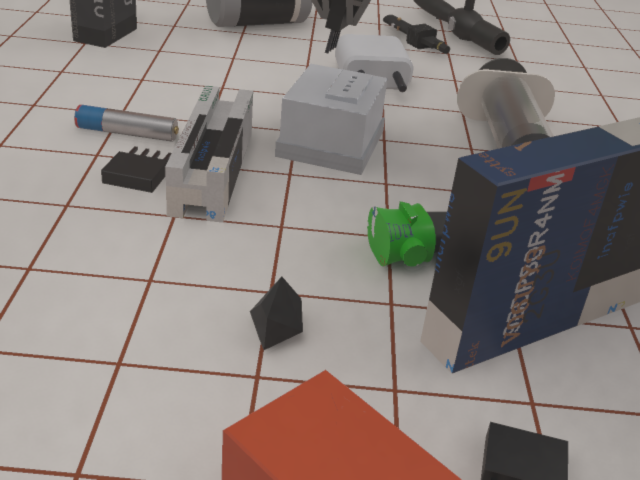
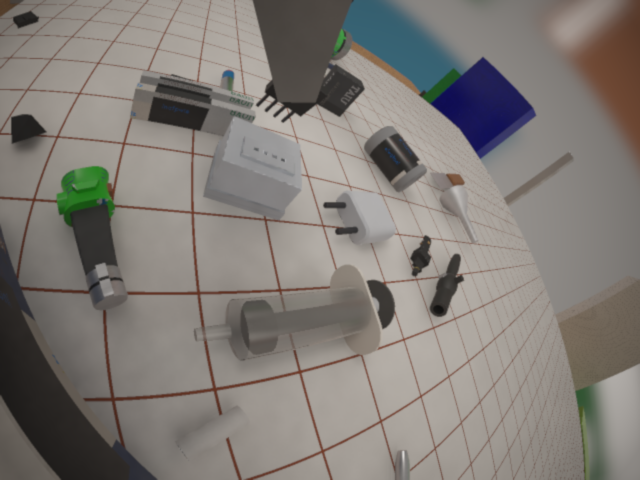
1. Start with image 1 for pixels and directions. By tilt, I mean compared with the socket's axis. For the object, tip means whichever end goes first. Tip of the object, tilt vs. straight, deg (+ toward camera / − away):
9°
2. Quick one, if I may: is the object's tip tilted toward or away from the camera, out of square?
Toward
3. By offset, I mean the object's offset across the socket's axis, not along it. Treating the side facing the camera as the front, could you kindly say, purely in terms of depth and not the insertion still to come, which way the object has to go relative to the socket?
Toward the back
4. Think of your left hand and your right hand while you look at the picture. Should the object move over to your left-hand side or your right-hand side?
It should move over to the right-hand side.
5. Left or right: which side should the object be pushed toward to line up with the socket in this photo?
right
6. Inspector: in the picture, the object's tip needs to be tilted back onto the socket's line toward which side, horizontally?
Right
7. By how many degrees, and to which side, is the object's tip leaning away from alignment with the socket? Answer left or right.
10 degrees, left
